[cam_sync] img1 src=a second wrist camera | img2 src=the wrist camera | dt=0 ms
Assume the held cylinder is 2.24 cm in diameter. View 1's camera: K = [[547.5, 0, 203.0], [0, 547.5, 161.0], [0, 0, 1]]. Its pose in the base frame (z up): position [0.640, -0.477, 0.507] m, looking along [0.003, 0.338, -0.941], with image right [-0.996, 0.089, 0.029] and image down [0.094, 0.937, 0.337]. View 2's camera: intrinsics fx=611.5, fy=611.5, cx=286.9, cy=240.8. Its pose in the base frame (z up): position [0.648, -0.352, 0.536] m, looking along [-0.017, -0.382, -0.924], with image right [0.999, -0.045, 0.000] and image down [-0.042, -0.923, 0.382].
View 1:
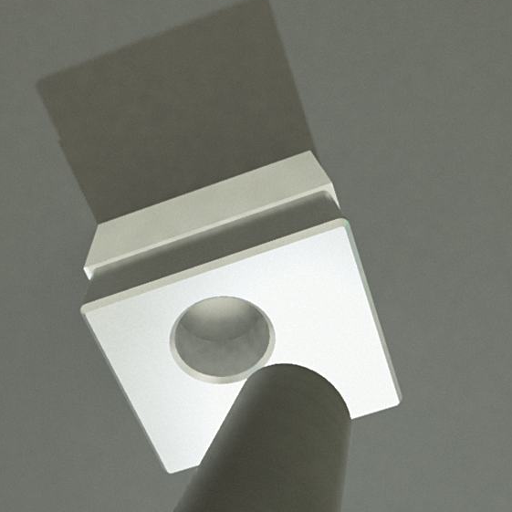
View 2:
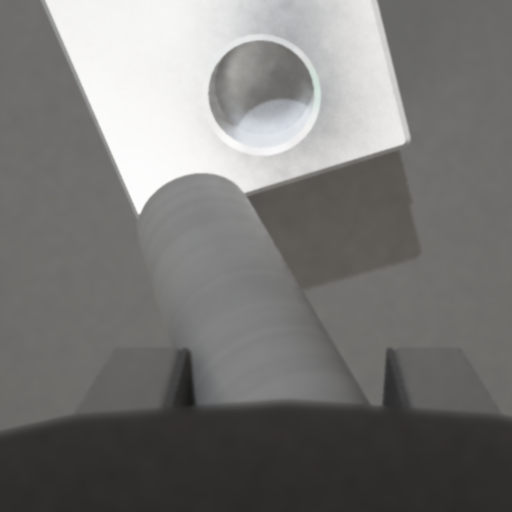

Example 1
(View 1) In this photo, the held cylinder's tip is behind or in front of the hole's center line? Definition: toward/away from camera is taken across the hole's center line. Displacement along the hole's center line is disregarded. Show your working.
Tip at [292, 418], hole at [222, 341]
Gap along the axis ≈ 45.5 mm
Pushed straight in, it lands at [261, 287]
Its miss has a component of 47.3 px toward the viewer
Scale that way ≈ 3.06 px/mm
Offset = 47.3 / 3.06 = 15.5 mm
Answer: In front
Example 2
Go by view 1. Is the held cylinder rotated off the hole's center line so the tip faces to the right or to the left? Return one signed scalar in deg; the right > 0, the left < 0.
19
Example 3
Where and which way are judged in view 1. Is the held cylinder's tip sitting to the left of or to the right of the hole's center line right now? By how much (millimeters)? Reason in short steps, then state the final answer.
Tip at [292, 418], hole at [222, 341]
Gap along the axis ≈ 45.5 mm
Pushed straight in, it lands at [261, 287]
Its miss has a component of 47.2 px to the right
Scale that way ≈ 3.63 px/mm
Offset = 47.2 / 3.63 = 13.0 mm
Answer: Right, 13.0 mm
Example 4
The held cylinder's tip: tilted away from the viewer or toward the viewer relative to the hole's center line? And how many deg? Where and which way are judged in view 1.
Away, 17°
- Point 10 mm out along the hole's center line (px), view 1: [224, 366]
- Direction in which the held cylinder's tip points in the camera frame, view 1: [0.34, -0.10, 0.94]
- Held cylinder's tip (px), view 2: [195, 223]
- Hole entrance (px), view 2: [261, 96]
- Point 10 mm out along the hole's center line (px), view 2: [259, 103]
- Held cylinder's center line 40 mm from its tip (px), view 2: [261, 373]
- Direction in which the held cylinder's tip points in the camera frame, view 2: [-0.35, -0.56, 0.75]
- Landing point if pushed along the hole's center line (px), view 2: [219, 161]
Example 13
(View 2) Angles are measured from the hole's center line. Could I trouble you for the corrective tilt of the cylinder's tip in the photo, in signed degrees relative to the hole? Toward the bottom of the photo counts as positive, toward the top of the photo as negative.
+14°
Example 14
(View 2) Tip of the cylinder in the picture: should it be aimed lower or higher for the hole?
lower
